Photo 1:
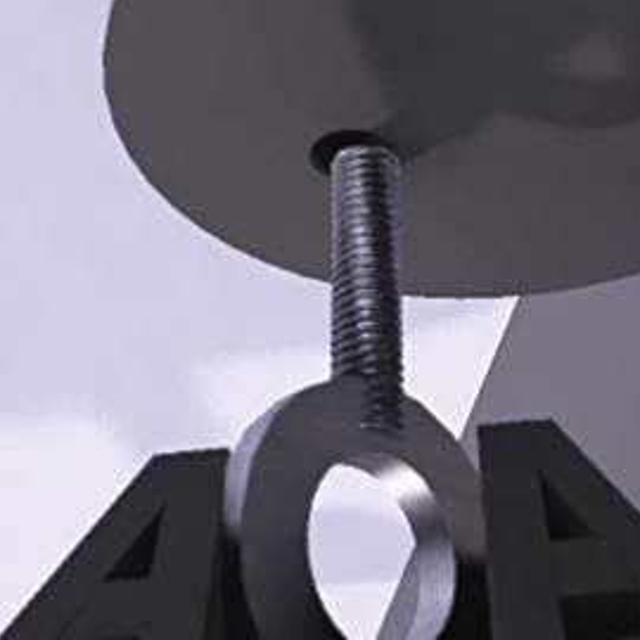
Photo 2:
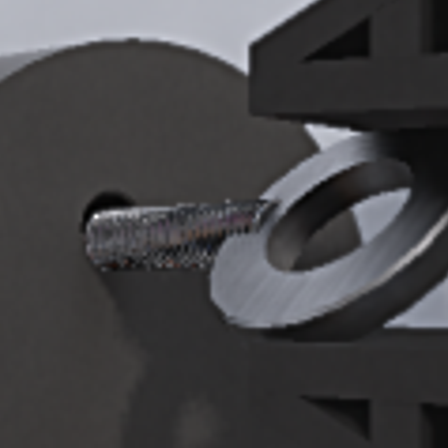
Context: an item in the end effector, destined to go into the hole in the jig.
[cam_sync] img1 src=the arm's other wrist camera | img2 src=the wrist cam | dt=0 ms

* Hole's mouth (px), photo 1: (351,155)
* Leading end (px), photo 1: (366,162)
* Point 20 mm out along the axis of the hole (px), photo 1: (356,414)
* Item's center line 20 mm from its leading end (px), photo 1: (367,427)
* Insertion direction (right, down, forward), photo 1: [-0.07, -0.77, 0.64]
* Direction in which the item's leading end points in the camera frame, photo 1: [-0.05, -0.80, 0.60]
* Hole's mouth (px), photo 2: (112,228)
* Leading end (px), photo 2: (108,240)
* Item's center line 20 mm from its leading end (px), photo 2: (271,233)
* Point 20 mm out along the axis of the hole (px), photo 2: (284,226)
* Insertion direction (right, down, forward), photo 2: [-0.76, 0.01, 0.65]
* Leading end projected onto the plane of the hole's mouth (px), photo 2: (106,240)
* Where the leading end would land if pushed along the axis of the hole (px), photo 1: (365,159)
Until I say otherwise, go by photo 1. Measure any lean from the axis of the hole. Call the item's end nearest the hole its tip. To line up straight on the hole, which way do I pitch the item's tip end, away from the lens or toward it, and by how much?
Away from the lens, 2.7°
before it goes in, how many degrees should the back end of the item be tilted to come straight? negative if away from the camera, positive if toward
+2.7°
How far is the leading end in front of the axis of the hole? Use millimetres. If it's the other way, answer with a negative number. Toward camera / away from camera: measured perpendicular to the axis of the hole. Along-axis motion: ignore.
-0.5
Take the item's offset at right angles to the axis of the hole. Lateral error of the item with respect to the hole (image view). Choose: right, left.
Right
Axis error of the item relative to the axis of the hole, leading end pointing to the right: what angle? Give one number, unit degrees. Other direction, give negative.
+1.1
